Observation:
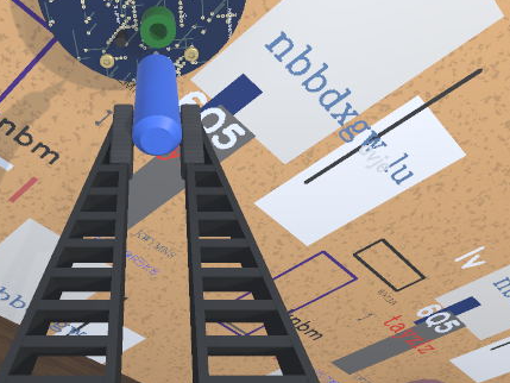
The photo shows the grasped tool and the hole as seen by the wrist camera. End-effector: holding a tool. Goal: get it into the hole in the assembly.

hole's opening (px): (158, 31)
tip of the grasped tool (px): (156, 52)
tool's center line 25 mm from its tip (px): (156, 88)
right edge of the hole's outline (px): (167, 31)
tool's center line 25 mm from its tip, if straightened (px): (155, 89)
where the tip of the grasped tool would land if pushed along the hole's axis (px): (156, 32)
